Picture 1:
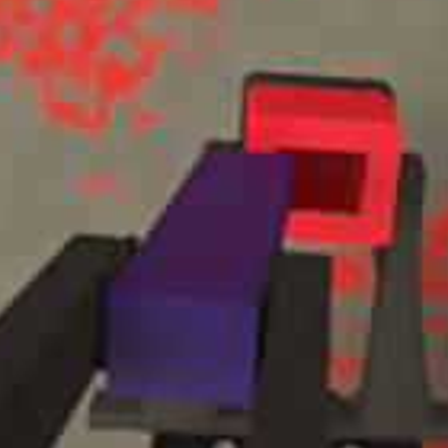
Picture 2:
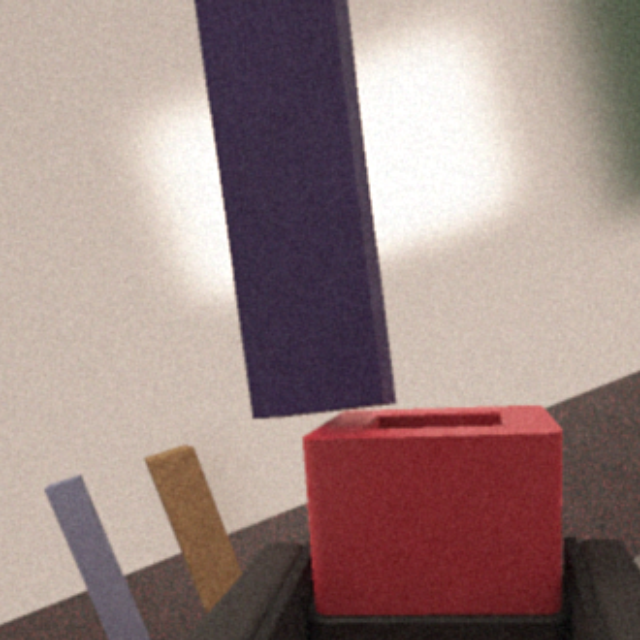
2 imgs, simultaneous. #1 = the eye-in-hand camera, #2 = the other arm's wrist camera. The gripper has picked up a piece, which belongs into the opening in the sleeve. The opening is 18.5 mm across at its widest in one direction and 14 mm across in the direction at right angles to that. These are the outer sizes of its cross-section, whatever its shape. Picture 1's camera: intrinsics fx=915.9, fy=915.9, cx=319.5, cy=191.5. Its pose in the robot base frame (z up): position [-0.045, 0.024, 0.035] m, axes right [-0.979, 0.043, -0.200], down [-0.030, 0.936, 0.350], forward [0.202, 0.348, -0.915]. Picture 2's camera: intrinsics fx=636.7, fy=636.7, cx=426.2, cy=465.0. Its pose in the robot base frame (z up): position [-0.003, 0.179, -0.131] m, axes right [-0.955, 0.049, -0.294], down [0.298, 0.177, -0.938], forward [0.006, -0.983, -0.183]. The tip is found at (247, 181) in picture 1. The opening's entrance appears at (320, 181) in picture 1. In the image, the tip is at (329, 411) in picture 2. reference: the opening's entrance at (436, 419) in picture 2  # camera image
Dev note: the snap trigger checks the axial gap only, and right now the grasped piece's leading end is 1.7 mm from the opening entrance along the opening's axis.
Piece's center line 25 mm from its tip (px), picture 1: (234, 215)
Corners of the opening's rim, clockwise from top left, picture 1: (279, 147), (368, 153), (361, 214), (274, 210)
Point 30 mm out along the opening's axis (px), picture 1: (330, 242)
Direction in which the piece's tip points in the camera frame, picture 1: [0.02, -0.25, 0.97]
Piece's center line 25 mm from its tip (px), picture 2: (306, 233)
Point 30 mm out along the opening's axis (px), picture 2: (427, 194)
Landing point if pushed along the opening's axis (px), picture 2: (330, 423)
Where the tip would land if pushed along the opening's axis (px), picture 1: (248, 178)
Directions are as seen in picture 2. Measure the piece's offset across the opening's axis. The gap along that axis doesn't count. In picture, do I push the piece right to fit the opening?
Yes
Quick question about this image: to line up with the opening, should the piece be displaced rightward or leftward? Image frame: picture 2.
It should be displaced rightward.
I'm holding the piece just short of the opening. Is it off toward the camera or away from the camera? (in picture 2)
It's off away from the camera.
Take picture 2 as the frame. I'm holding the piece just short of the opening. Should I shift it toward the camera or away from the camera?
I should shift it toward the camera.
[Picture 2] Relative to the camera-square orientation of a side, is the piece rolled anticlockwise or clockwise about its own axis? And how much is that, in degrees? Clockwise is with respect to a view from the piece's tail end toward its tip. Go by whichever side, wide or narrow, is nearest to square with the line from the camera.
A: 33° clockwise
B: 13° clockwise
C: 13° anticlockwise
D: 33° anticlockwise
B
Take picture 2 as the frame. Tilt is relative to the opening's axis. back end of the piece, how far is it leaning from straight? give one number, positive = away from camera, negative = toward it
+8°
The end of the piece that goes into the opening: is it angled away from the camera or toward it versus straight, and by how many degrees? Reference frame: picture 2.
Toward the camera, 8°
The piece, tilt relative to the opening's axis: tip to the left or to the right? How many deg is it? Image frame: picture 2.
4° right
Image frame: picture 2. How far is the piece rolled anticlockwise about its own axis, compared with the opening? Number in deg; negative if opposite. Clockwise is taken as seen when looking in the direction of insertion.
0
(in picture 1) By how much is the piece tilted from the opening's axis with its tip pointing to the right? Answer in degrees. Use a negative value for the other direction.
4
